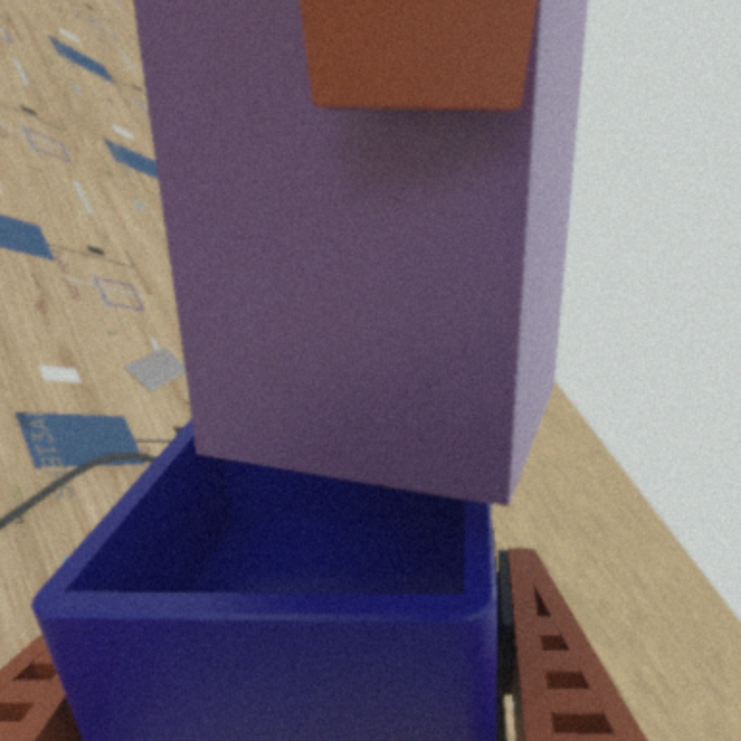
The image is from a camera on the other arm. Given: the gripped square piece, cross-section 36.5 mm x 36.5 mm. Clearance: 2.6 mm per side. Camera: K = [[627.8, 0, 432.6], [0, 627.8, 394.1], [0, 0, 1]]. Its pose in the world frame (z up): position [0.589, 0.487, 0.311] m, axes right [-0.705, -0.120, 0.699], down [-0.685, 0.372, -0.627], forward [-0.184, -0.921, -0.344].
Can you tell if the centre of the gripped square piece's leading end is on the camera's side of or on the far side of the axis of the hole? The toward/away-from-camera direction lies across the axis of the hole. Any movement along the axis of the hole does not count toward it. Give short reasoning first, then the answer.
Tip at (399,414), hole at (307,482)
Gap along the axis ≈ 7.2 mm
Pushed straight in, it lands at (402,461)
Its miss has a component of 9.9 px away from the camera
Scale that way ≈ 3.84 px/mm
Offset = 9.9 / 3.84 = 2.6 mm
So: far side
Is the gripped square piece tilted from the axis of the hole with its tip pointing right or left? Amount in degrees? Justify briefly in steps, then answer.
Tip at (399,414)
30 mm back along its center line: (397,176)
If it were straight, that would be at (384,178)
The difference has a component of 14.3 px right
At about 8.68 px/mm, that's 14.3 / 8.68 = 1.6 mm
Its rear end leans asin(1.6 / 30) = 3° that way, so its tip points left
So: left, 3°
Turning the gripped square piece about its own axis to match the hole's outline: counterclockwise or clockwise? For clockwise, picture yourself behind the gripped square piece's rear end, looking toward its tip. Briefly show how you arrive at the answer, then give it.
Across its tip, its midline runs from (278,397) to (536,433)
Matched to the hole, that would run from (264,410) to (537,418)
So it's rolled about 14° clockwise
So: counterclockwise
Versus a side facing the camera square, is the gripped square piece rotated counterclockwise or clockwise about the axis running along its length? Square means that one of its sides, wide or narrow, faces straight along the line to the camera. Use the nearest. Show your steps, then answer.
Across its tip, its midline runs from (278,397) to (536,433)
Square to the camera, that would run from (261,415) to (534,413)
So it's rolled about 20° clockwise
So: clockwise
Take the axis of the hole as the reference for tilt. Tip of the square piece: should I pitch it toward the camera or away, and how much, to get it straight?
Away, 3°
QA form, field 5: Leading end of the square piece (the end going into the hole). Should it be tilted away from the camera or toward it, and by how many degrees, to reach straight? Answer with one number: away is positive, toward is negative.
3°
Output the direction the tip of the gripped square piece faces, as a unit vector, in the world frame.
[-0.70, 0.01, -0.72]
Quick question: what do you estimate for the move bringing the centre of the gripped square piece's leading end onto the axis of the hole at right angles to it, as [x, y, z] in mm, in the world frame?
[7.9, 6.1, -8.7]
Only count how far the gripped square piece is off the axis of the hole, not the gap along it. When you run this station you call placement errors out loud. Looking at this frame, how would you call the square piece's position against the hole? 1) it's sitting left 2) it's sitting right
2
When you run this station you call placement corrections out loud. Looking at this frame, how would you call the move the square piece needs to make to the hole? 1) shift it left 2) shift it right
1
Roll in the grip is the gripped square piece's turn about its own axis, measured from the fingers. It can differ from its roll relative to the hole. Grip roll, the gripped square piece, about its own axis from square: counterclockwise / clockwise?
clockwise
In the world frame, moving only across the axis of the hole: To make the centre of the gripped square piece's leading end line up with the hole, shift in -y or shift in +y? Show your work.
Move right ≈ -13.0 mm, along [-0.65, -0.28, 0.71]
Move away from the camera ≈ -2.6 mm, along [0.23, -0.96, -0.17]
y: -13.0 × -0.28 + -2.6 × -0.96 = 6.1 mm
So: +y
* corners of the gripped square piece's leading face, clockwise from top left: (196,453), (334,359), (554,384), (508,506)
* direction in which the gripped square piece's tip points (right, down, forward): [-0.01, 0.93, 0.37]
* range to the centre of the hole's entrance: 8.5 cm
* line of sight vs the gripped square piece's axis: 67°
